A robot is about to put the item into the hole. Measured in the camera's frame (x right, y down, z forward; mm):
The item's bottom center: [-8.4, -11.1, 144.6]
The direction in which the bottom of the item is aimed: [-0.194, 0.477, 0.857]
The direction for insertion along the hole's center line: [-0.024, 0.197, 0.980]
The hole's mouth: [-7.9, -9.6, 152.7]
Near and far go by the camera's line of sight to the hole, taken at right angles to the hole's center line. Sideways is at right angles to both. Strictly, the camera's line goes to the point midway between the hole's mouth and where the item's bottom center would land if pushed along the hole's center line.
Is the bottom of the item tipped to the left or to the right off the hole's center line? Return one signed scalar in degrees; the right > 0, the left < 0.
-11.9
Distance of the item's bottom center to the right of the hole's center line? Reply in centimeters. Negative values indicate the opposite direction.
-0.1
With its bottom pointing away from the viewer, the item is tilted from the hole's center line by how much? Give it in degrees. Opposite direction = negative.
-16.4
